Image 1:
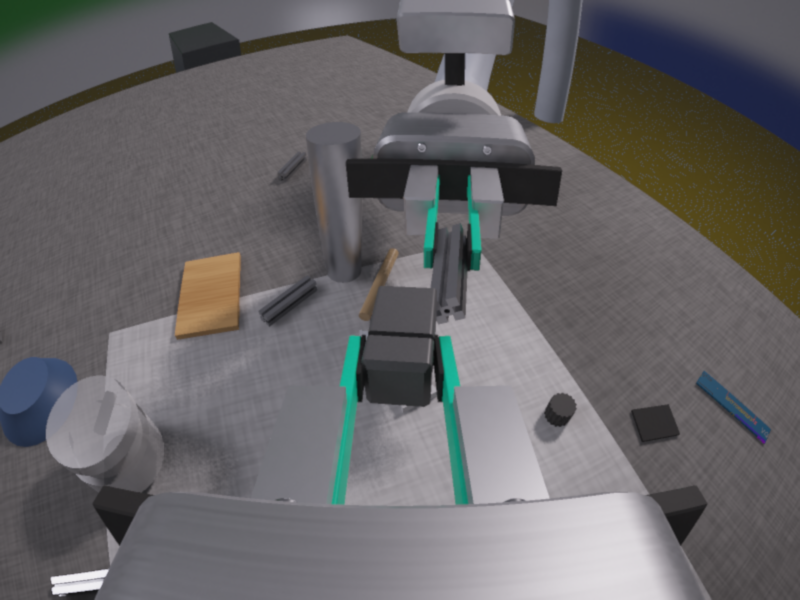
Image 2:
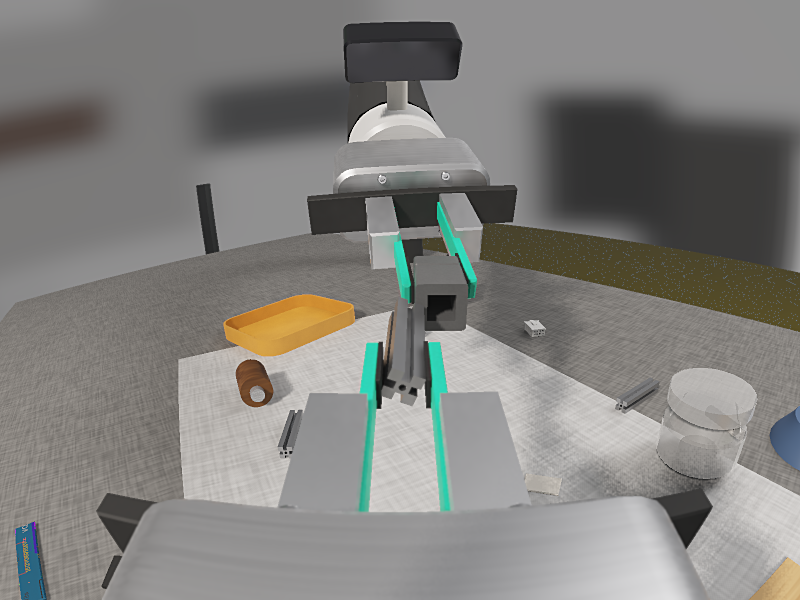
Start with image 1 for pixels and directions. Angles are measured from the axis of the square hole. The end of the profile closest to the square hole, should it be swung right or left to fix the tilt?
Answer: It should be swung right.

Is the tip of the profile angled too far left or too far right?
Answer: Too far left

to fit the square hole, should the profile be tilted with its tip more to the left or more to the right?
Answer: right

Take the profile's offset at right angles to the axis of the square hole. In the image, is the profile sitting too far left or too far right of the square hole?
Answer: Right

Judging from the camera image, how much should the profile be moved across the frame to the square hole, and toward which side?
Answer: 13.2 mm toward the left
